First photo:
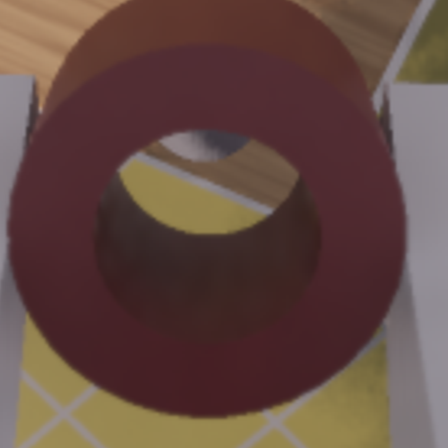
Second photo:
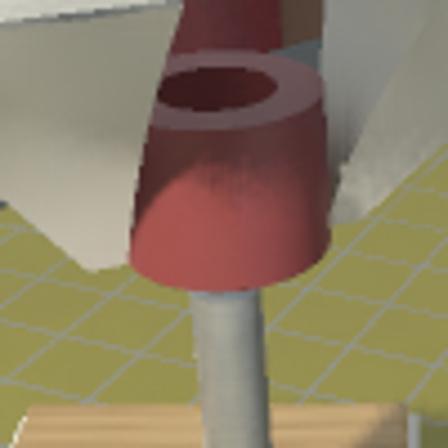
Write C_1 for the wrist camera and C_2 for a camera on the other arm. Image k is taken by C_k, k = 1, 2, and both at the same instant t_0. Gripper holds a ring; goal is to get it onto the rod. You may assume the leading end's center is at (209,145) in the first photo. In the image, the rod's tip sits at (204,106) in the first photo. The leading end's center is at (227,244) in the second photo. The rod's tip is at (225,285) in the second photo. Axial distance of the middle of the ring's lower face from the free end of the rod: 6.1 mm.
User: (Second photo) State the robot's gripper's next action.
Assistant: It's lined up and straight, so push it straight on.
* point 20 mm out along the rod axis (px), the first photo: (201,191)
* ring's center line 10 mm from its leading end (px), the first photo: (208,189)
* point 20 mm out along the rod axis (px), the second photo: (212,132)
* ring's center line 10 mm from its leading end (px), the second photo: (221,167)
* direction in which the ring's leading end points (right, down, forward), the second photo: [0.00, 0.84, 0.55]
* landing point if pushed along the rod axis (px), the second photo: (231,289)
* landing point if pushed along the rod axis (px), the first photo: (210,121)
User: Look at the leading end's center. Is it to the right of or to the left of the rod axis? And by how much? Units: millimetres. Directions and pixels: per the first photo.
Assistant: right, 0.5 mm
